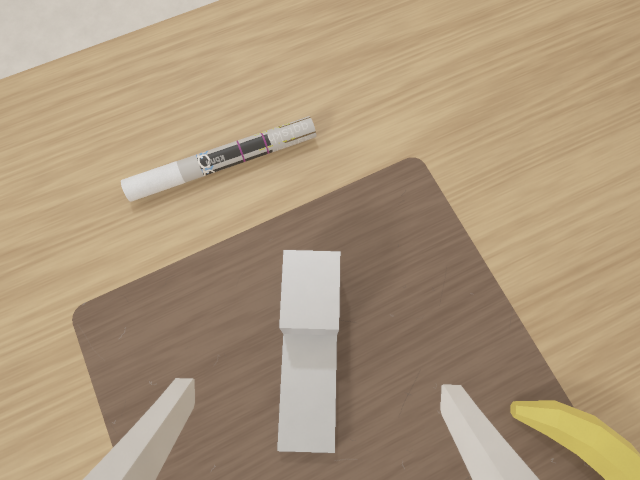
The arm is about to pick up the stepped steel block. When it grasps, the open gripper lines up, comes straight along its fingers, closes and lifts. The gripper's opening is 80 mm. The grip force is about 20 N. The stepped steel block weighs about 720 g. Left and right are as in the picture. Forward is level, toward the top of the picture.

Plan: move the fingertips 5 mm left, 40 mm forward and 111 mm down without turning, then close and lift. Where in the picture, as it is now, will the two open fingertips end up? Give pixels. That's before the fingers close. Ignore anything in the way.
(240, 316) and (378, 319)

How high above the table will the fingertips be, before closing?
39 mm

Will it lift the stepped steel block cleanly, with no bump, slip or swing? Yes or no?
Yes

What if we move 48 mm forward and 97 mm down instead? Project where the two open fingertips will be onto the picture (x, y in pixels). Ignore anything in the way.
(245, 298) and (390, 301)

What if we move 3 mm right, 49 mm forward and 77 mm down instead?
(246, 288) and (401, 292)

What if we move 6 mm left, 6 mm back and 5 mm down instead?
(179, 411) and (420, 416)

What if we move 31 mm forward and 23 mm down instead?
(216, 308) and (420, 313)

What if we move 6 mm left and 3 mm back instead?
(174, 402) and (422, 408)
